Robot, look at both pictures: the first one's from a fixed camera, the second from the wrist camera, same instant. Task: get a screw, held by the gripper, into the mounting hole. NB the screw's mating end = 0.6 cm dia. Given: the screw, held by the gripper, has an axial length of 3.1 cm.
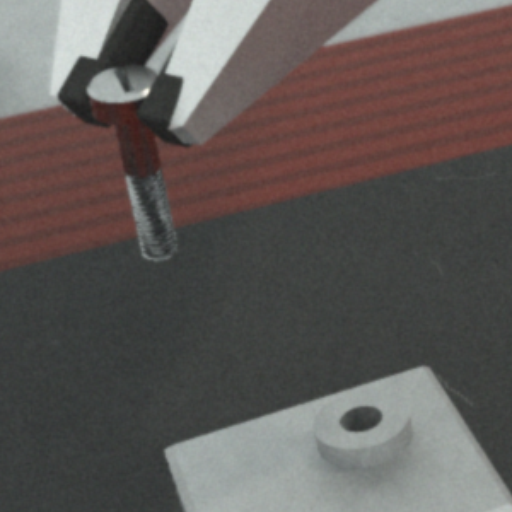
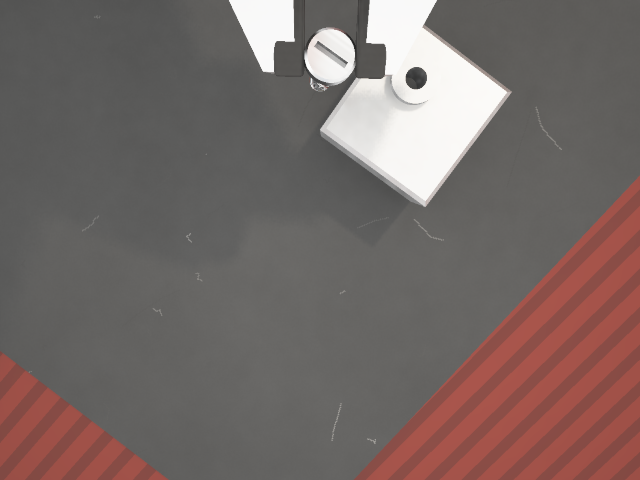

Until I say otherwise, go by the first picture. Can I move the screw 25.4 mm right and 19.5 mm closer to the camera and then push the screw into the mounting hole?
Not yet. Tilt the screw's back end 3.3° left and 4.1° farther from the camera, pivoting on its tip. Then make that move, and push it straight in.
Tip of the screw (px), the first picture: (160, 251)
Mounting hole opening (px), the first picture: (361, 418)
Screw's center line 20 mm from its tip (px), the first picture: (137, 144)
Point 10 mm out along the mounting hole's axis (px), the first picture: (350, 369)
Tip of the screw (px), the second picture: (319, 80)
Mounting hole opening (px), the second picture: (416, 78)
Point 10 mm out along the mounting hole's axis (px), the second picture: (422, 72)
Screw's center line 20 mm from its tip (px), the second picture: (326, 65)
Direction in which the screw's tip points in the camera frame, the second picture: [-0.08, -0.15, 0.99]
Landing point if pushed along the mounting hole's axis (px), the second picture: (321, 96)
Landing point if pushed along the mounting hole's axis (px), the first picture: (199, 392)
